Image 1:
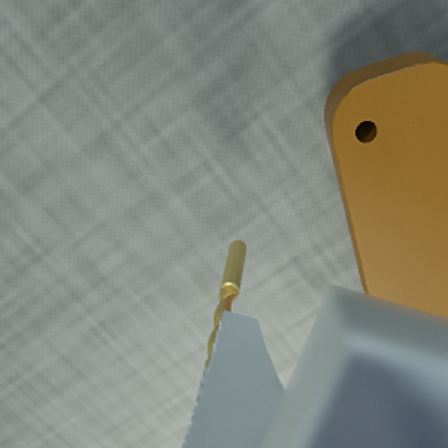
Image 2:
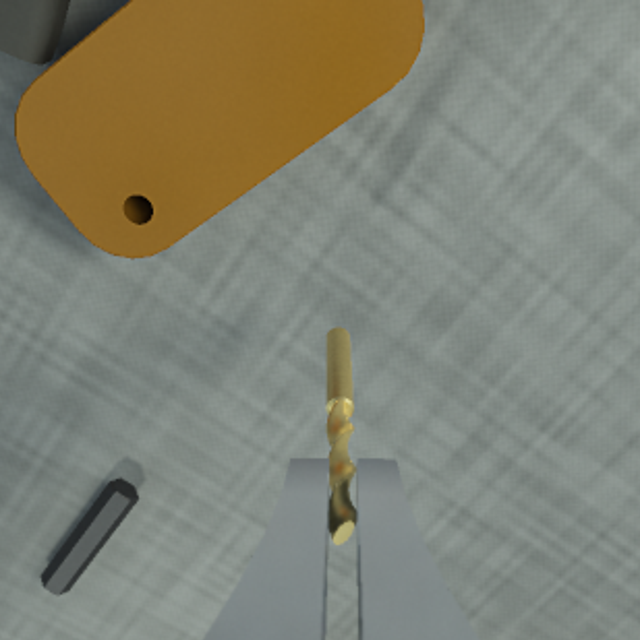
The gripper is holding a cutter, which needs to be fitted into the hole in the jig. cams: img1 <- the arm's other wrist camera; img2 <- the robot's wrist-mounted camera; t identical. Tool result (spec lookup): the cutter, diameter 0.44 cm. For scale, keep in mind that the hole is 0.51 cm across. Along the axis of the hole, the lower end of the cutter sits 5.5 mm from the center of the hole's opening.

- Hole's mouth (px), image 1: (366, 131)
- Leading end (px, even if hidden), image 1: (238, 247)
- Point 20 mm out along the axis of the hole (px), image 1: (382, 154)
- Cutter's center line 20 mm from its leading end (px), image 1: (231, 282)
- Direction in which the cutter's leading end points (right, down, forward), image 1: [0.08, -0.52, 0.85]
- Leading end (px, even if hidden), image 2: (338, 337)
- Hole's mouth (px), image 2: (138, 209)
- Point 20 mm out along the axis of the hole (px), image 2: (113, 244)
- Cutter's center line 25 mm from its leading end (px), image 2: (340, 409)
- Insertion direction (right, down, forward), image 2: [0.00, -0.52, 0.85]
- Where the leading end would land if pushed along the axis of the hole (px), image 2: (338, 325)
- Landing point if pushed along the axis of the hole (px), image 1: (238, 239)

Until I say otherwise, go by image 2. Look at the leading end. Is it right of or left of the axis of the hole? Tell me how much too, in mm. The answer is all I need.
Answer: 39 mm right

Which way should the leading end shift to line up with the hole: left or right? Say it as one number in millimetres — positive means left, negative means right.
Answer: 39

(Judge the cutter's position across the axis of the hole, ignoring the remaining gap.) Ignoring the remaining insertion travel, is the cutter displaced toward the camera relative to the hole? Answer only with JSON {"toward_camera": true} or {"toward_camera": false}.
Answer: {"toward_camera": false}

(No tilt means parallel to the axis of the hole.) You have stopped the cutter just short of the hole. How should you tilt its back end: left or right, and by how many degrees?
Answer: Left, 3°

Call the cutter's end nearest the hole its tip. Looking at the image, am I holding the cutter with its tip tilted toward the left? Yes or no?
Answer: Yes

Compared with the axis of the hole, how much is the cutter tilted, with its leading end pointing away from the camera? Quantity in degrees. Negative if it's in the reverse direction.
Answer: -4

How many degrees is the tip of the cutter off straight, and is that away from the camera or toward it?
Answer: 4°, toward the camera

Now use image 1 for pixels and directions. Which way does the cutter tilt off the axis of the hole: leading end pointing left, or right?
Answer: Right

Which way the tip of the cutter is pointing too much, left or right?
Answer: It points too much to the right.
